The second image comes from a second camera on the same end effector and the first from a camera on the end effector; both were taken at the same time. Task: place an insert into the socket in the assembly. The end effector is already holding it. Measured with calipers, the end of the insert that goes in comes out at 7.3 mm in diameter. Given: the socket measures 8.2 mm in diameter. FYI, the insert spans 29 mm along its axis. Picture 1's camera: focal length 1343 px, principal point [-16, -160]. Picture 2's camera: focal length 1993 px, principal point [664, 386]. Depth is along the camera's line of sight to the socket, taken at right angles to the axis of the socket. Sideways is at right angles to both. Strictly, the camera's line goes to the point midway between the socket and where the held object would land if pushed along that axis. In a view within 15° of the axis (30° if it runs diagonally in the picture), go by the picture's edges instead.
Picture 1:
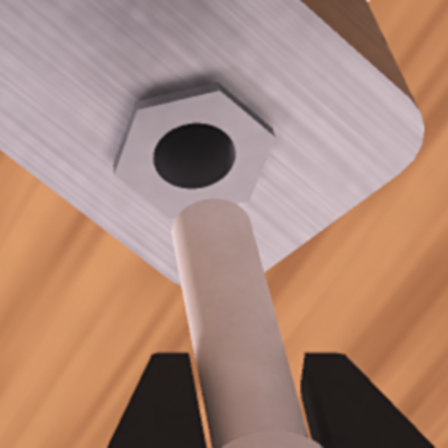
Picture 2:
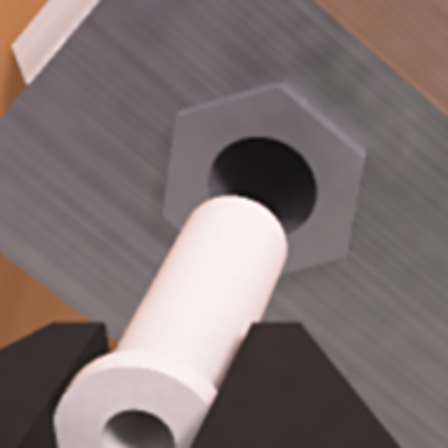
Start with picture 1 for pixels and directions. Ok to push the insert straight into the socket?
Yes. It's lined up and straight, so slide it straight in.
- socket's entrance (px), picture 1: [194, 156]
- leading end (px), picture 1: [211, 229]
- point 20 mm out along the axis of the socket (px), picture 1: [227, 306]
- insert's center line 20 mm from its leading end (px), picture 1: [251, 406]
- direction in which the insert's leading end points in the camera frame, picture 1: [0.00, -0.43, 0.90]
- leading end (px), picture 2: [234, 244]
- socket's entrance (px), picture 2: [262, 187]
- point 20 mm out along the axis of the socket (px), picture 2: [208, 299]
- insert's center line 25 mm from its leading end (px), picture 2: [152, 412]
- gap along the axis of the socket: 0.0106 m
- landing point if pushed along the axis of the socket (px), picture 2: [261, 188]
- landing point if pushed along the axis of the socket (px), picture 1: [195, 155]
